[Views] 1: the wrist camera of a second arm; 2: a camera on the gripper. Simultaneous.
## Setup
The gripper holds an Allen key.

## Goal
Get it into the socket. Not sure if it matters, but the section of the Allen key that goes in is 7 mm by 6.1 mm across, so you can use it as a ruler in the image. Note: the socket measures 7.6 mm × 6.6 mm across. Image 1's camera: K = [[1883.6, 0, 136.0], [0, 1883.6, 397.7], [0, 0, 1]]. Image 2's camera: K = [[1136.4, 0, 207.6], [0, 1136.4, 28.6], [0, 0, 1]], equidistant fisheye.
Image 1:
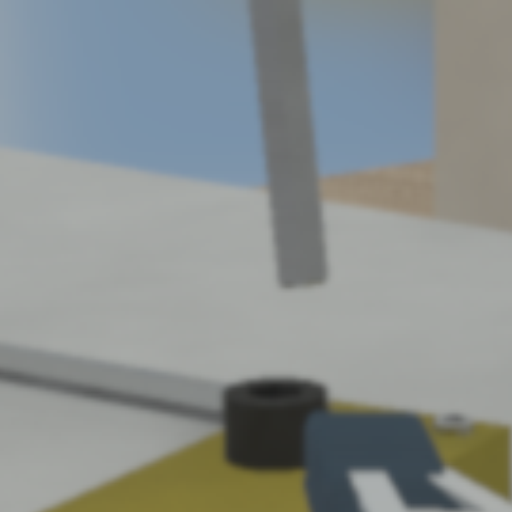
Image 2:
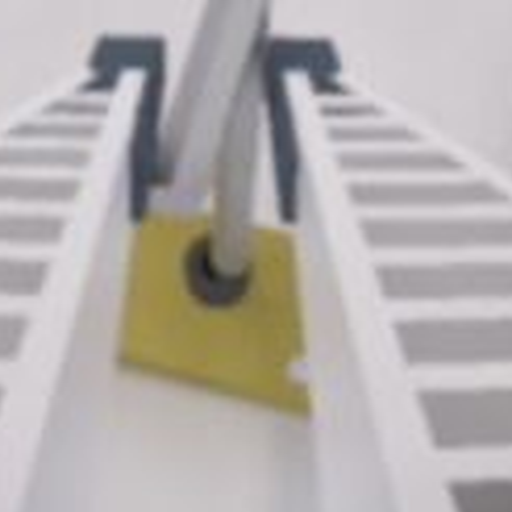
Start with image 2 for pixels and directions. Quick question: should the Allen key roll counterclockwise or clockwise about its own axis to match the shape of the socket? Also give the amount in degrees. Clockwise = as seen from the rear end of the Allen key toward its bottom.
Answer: 0°

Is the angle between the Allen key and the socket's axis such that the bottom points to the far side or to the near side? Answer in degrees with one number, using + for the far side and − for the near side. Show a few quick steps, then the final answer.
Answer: Bottom at (230, 259)
50 mm back along its center line: (237, 119)
If it were straight, that would be at (229, 149)
The difference has a component of 31.0 px to the far side
At about 6.77 px/mm, that's 31.0 / 6.77 = 4.6 mm
Its rear end leans asin(4.6 / 50) = 5° that way, so its bottom points to the near side
Answer: -5

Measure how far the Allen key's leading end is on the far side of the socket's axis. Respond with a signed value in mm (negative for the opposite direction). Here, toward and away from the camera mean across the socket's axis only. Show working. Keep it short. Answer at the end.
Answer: Image 2: bottom at (230, 259), socket at (217, 264)
Image 1: bottom at (303, 283), socket at (274, 391)
Let g be the gap along the axis, d the offset away from image 2's camera, and s the offset to the right in image 2
s ≈ 2.4 mm
In image 2 it looks 0.6 mm out along the axis: 0.29 g + 0.96 d - 0.02 s = 0.6
In image 1 it looks 13.0 mm out along the axis: 0.96 g + 0.07 d + 0.26 s = 13.0
Solving: g = 13.1 mm, d = -3.3 mm
Answer: -3.3

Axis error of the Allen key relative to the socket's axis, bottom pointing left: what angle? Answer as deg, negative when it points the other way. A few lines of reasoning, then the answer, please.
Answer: Bottom at (230, 259)
50 mm back along its center line: (237, 119)
If it were straight, that would be at (229, 149)
The difference has a component of 9.1 px right
At about 7.39 px/mm, that's 9.1 / 7.39 = 1.2 mm
Its rear end leans asin(1.2 / 50) = 1° that way, so its bottom points left
Answer: 1
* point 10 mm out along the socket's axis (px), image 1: (273, 311)
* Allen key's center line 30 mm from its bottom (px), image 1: (278, 33)
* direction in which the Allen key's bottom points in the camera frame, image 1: [0.12, 0.97, 0.21]
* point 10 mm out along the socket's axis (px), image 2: (216, 247)
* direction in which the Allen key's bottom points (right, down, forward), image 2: [0.00, 0.56, 0.83]
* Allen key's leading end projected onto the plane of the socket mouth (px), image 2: (231, 280)
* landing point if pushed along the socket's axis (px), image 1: (305, 387)
